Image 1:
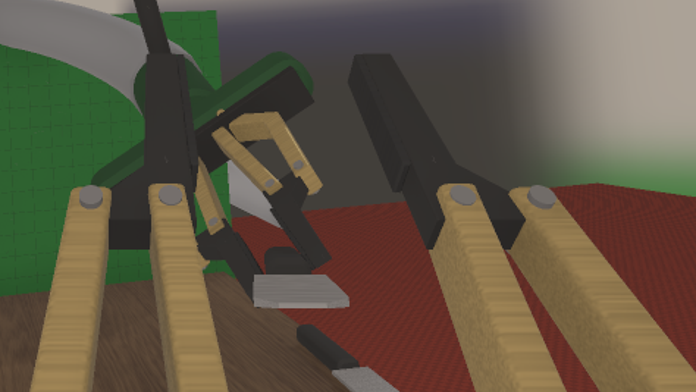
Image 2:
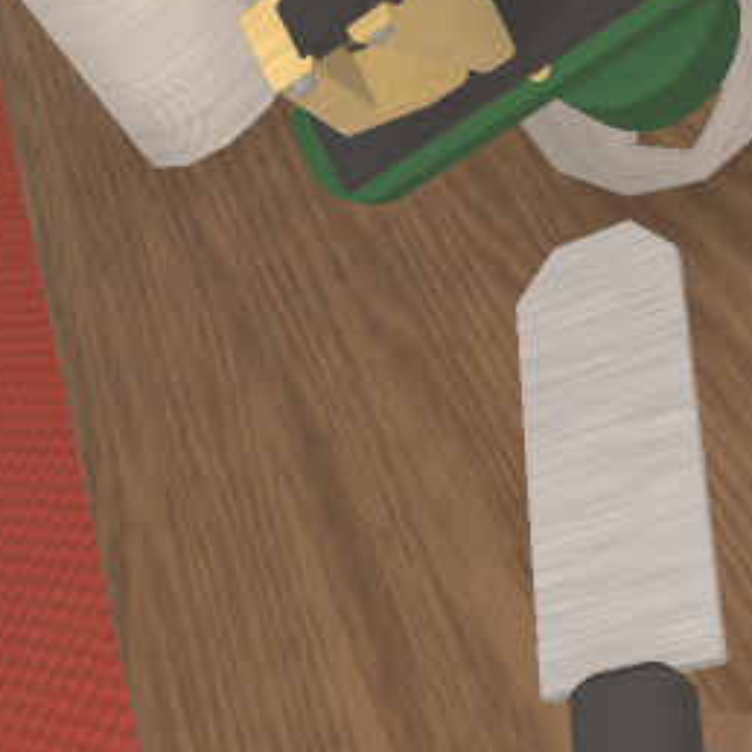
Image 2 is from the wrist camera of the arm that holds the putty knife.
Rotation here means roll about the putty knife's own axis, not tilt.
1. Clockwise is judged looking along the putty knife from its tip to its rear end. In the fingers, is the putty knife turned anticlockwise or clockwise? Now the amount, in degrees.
Clockwise, 31°

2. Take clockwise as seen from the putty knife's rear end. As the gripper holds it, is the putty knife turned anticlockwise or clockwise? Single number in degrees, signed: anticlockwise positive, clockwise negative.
31

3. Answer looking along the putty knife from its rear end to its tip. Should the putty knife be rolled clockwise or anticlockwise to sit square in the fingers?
Clockwise
